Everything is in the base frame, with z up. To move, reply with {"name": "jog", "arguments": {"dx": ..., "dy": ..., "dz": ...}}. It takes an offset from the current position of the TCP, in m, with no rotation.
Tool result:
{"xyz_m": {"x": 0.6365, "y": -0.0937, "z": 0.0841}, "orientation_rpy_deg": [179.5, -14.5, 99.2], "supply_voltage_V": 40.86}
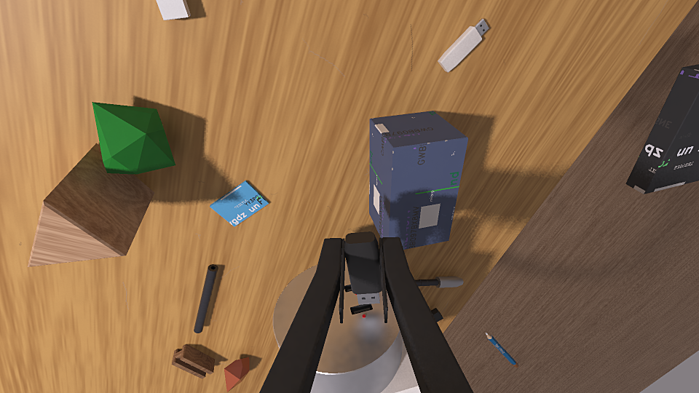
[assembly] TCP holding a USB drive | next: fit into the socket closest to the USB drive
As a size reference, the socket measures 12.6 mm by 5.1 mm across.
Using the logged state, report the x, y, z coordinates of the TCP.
{"x": 0.6365, "y": -0.0937, "z": 0.0841}
